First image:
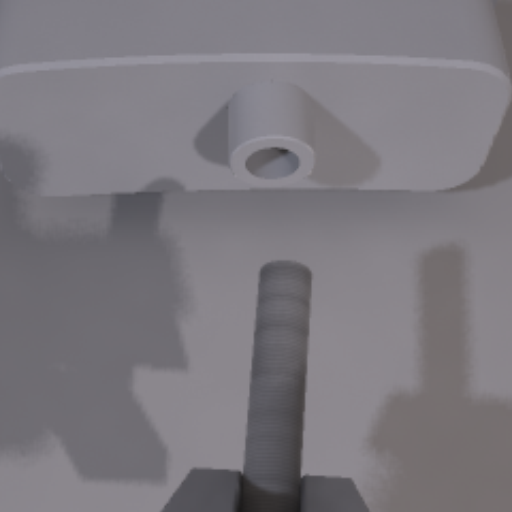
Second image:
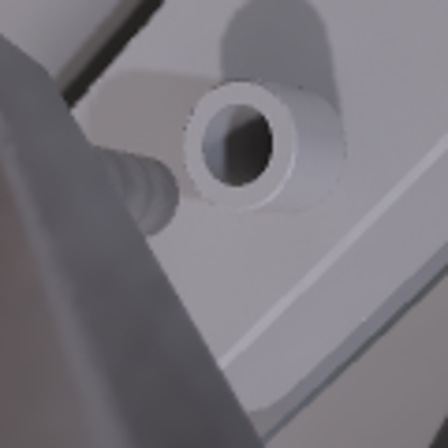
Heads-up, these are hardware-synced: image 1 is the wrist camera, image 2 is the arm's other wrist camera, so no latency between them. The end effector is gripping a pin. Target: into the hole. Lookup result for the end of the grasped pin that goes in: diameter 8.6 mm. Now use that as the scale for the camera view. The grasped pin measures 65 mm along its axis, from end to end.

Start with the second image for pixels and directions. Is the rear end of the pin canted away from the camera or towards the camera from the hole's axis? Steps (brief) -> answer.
Tip at (142, 197)
10 mm back along its center line: (95, 189)
If it were straight, that would be at (87, 194)
The difference has a component of 7.3 px towards the camera
At about 8.11 px/mm, that's 7.3 / 8.11 = 0.9 mm
Its rear end leans asin(0.9 / 10) = 5° that way, so its tip points away from the camera
So: towards
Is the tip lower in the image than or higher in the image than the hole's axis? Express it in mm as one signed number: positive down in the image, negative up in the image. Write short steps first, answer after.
Tip at (142, 197), hole at (237, 145)
Gap along the axis ≈ 29.1 mm
Pushed straight in, it lands at (276, 204)
Its miss has a component of 56.2 px down in the image
Scale that way ≈ 8.22 px/mm
Offset = 56.2 / 8.22 = 6.8 mm
So: 6.8
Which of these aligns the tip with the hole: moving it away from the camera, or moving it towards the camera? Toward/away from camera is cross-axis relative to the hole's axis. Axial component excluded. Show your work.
The second image: tip at (142, 197), hole at (237, 145)
The first image: tip at (285, 273), hole at (272, 163)
Let g be the gap along the axis, d the offset away from the second image's camera, and s the offset downward in the second image
s ≈ 6.8 mm
In the second image it looks 9.2 mm out along the axis: 0.51 g + 0.86 d - 0.03 s = 9.2
In the first image it looks 18.1 mm out along the axis: 0.81 g + 0.46 d - 0.37 s = 18.1
Solving: g = 29.0 mm, d = -6.3 mm
So: away
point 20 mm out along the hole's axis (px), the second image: (147, 134)
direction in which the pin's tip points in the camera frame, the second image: [0.56, 0.13, 0.82]
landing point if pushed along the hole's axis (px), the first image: (279, 133)
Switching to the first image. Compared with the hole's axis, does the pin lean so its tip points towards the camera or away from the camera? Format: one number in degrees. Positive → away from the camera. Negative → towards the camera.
2
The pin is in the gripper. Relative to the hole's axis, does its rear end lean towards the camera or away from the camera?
towards
